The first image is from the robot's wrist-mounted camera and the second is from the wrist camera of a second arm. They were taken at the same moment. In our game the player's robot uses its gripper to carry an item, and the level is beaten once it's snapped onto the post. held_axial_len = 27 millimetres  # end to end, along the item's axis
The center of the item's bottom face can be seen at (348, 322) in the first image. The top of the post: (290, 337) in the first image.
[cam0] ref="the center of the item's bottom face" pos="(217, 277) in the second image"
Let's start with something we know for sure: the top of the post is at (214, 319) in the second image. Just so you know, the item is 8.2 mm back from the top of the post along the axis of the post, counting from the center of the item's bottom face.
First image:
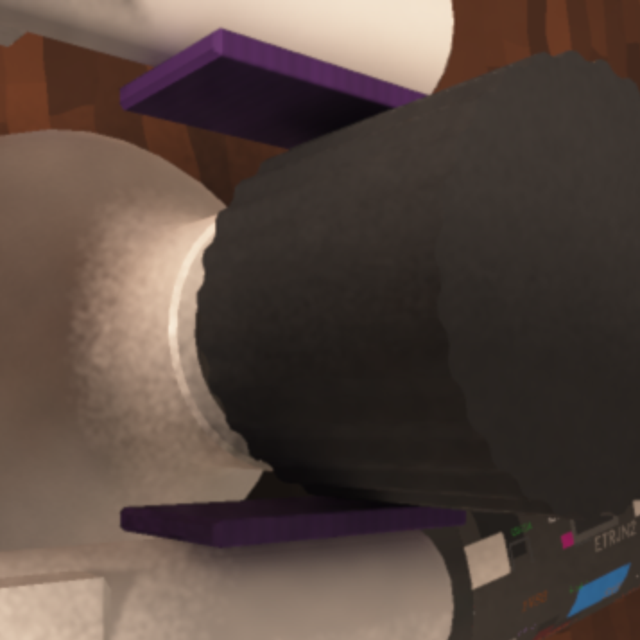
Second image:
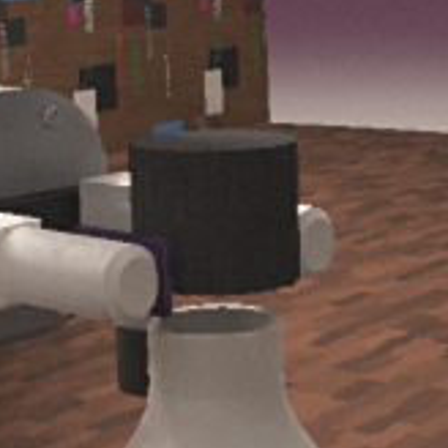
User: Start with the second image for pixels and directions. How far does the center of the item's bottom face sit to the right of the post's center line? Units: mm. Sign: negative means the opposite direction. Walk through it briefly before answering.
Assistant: Leading end at (217, 277), post at (214, 319)
Gap along the axis ≈ 8.2 mm
Pushed straight on, it lands at (218, 319)
Its miss has a component of 4.5 px to the right
Scale that way ≈ 5.19 px/mm
Offset = 4.5 / 5.19 = 0.9 mm
Answer: 0.9
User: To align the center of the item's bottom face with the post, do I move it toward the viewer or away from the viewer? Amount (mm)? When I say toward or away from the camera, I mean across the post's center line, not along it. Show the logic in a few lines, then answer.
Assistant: The second image: leading end at (217, 277), post at (214, 319)
The first image: leading end at (348, 322), post at (290, 337)
Let g be the gap along the axis, d the offset away from the second image's camera, and s the offset to the right in the second image
s ≈ 0.9 mm
In the second image it looks 8.0 mm out along the axis: 0.97 g + 0.24 d = 8.0
In the first image it looks -0.6 mm across the axis (down is positive): -0.81 d - 0.59 s = -0.6
Solving: g = 8.2 mm, d = 0.1 mm
Answer: 0.1 mm toward
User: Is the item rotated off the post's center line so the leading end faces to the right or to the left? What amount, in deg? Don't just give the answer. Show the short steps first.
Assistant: Leading end at (217, 277)
20 mm back along its center line: (214, 174)
If it were straight, that would be at (212, 174)
The difference has a component of 1.2 px to the right
At about 5.32 px/mm, that's 1.2 / 5.32 = 0.2 mm
Its rear end leans asin(0.2 / 20) = 1° that way, so its leading end points to the left
Answer: 1 degree left
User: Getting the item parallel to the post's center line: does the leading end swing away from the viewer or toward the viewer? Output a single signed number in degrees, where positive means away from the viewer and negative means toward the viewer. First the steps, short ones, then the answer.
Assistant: If it were straight, the item would be seen about 78° from end-on
It's seen about 78° from end-on
Its rear end leans 78 - 78 = 0°
Answer: 0
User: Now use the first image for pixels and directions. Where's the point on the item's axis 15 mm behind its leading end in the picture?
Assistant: (472, 306)
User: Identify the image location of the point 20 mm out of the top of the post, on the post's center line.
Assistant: (437, 319)
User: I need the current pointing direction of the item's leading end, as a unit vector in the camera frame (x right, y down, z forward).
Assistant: [-0.64, 0.00, 0.77]
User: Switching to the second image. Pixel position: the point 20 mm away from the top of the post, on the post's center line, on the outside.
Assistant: (210, 217)
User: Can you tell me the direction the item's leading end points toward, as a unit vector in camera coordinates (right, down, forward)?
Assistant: [0.05, 0.92, 0.39]
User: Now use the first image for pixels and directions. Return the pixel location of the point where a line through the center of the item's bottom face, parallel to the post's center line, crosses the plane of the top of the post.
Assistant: (294, 329)
